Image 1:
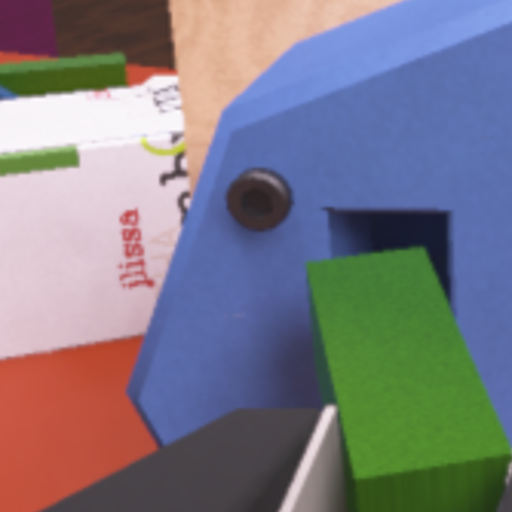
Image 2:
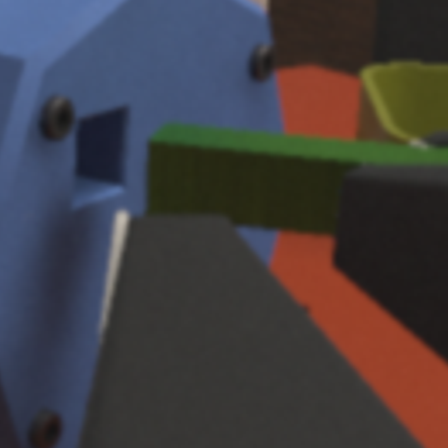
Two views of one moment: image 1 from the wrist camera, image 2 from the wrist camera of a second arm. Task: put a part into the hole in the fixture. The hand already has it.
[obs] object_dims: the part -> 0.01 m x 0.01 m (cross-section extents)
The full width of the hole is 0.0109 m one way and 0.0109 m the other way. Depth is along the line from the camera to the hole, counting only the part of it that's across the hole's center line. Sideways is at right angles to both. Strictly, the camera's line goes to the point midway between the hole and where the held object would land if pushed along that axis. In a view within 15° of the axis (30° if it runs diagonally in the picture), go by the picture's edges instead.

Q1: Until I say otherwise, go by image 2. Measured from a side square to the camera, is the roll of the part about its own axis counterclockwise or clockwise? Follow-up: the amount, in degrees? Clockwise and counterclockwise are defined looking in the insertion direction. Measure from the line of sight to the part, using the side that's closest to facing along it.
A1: counterclockwise, 16 degrees
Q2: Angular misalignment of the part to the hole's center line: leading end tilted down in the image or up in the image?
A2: down
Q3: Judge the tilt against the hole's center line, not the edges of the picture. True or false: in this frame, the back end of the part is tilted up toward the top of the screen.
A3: True
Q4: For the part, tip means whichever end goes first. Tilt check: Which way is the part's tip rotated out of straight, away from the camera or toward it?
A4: The tip is rotated 18° toward the camera.
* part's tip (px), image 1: [369, 307]
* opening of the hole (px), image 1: [389, 269]
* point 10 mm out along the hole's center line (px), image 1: [365, 314]
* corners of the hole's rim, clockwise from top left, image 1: [325, 213], [446, 214], [451, 323], [334, 321]
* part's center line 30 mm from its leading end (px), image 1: [421, 473]
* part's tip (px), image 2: [155, 168]
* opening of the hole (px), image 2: [101, 155]
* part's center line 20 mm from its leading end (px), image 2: [309, 184]
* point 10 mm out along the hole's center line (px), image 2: [165, 170]
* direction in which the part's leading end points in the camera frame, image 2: [-0.98, -0.07, 0.19]
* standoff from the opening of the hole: 9 mm
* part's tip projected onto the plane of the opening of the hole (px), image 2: [101, 155]
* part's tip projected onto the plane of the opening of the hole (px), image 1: [389, 269]
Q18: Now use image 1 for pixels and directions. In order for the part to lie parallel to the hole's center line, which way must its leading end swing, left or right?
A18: right
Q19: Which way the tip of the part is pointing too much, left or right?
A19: It points too much to the left.
